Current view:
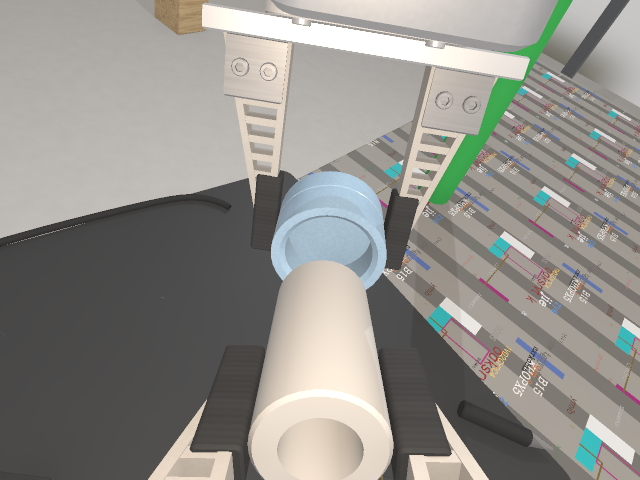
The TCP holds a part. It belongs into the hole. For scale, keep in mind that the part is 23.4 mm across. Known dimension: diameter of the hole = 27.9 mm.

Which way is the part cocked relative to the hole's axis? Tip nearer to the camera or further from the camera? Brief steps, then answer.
If it were straight, the part would be seen about 44° from end-on
It's seen about 29° from end-on
Its rear end leans 44 - 29 = 15° nearer to the camera, so its tip points further from the camera
=> Further
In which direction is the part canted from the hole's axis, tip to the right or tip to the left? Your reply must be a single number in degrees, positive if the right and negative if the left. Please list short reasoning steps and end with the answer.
Tip at x=322, y=300
30 mm back along its center line: x=321, y=375
If it were straight, that would be at x=314, y=401
The difference has a component of 5.1 px to the right
At about 4.94 px/mm, that's 5.1 / 4.94 = 1.0 mm
Its rear end leans asin(1.0 / 30) = 2° that way, so its tip points to the left
=> -2
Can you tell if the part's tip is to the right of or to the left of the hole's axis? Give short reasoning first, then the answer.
Tip at x=322, y=300, hole at x=328, y=257
Gap along the axis ≈ 24.6 mm
Pushed straight in, it lands at x=326, y=245
Its miss has a component of 2.3 px to the left
Scale that way ≈ 3.21 px/mm
Offset = 2.3 / 3.21 = 0.7 mm
=> Left
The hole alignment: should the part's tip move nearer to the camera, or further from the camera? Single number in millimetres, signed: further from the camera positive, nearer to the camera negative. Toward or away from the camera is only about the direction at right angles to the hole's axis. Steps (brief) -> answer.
Tip at x=322, y=300, hole at x=328, y=257
Gap along the axis ≈ 24.6 mm
Pushed straight in, it lands at x=326, y=245
Its miss has a component of 11.4 px nearer to the camera
Scale that way ≈ 2.57 px/mm
Offset = 11.4 / 2.57 = 4.4 mm
=> 4.4
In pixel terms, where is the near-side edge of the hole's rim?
x=331, y=220
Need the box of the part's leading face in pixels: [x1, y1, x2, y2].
[278, 260, 366, 338]
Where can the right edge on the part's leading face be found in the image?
x=366, y=303
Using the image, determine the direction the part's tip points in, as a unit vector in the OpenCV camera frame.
[0.01, -0.36, 0.93]
